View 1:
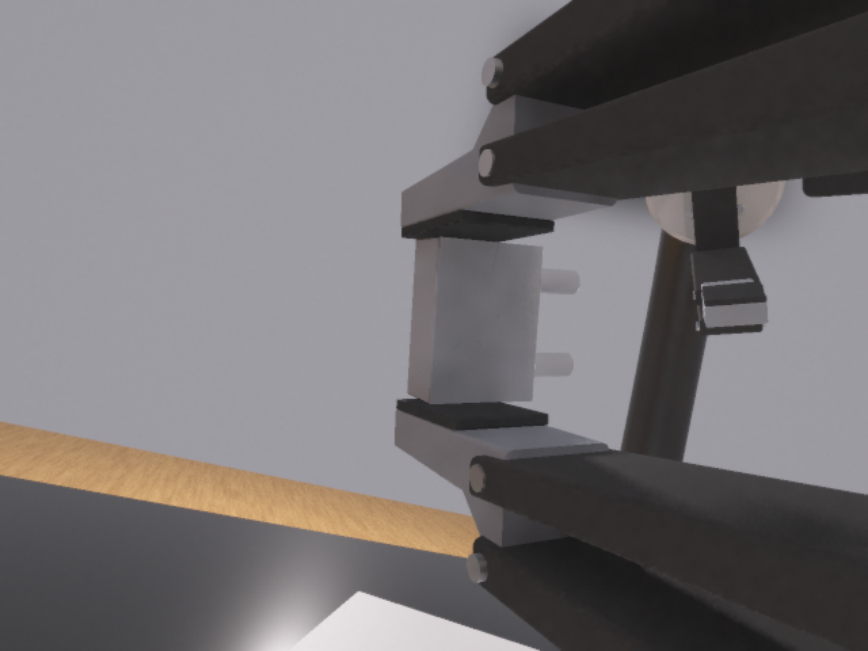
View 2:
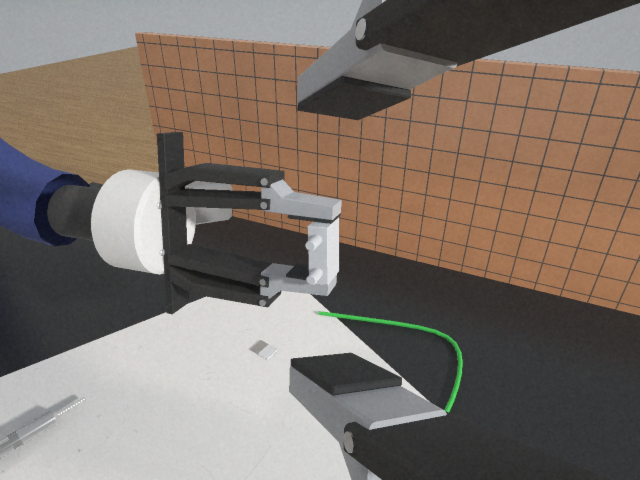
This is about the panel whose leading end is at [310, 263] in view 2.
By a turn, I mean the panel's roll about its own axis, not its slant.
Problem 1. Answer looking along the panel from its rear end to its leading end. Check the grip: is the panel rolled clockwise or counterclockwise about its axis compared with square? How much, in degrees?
clockwise, 4°
